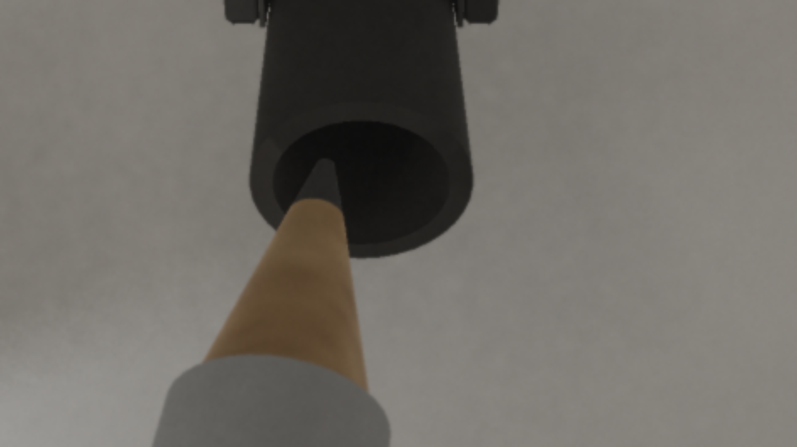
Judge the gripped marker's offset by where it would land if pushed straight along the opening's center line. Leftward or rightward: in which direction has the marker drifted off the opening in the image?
Leftward

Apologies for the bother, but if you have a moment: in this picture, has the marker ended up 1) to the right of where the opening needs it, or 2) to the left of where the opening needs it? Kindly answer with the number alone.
2

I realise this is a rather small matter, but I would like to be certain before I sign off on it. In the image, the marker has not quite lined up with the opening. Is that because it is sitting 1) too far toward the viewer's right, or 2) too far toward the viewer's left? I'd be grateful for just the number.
2

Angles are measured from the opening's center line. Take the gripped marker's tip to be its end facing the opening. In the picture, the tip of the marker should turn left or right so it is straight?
left

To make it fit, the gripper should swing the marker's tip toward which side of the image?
Left

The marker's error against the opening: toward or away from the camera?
Toward
